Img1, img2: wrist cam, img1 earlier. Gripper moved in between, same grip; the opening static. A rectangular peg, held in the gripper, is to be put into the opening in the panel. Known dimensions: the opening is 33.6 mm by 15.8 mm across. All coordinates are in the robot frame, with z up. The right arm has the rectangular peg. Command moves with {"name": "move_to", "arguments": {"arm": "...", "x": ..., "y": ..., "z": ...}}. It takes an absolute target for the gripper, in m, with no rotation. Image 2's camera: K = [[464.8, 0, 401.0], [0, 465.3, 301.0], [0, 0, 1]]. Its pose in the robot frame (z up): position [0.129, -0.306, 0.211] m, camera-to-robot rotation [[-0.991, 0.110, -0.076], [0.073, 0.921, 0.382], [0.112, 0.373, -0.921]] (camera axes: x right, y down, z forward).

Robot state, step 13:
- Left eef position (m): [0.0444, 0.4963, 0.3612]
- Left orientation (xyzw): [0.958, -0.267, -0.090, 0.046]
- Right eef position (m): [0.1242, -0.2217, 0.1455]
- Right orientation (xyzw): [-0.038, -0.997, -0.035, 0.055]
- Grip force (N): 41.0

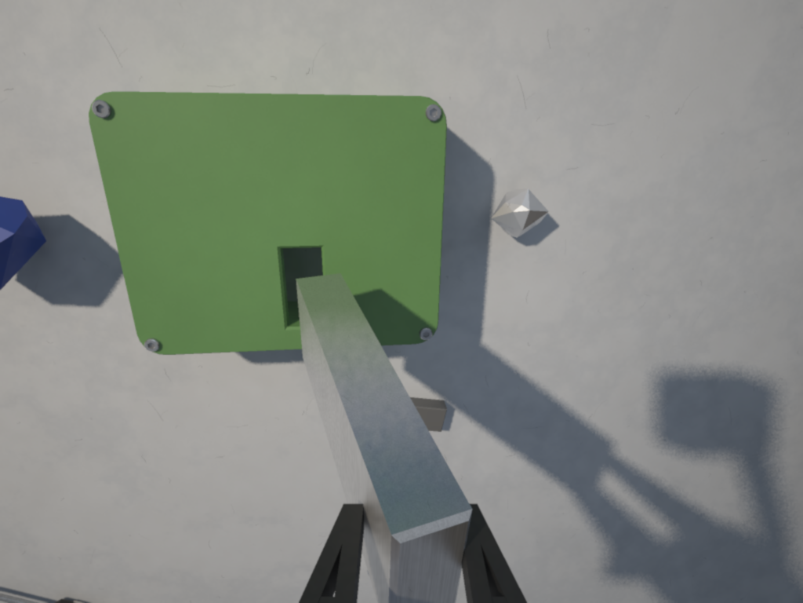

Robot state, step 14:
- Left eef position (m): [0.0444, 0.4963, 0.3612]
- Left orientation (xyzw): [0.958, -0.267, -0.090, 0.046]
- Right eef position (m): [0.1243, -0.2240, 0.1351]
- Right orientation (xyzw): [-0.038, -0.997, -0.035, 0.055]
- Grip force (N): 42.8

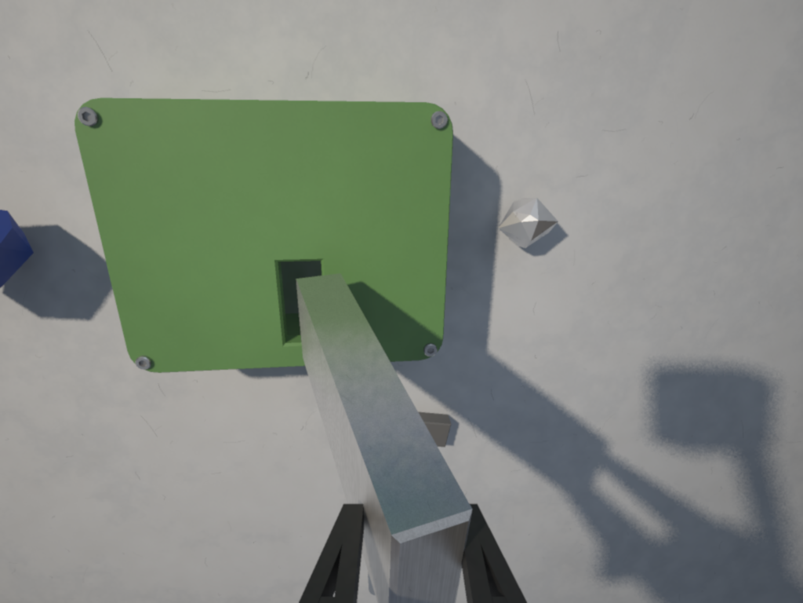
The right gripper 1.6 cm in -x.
{"name": "move_to", "arguments": {"arm": "right", "x": 0.1083, "y": -0.2240, "z": 0.1351}}
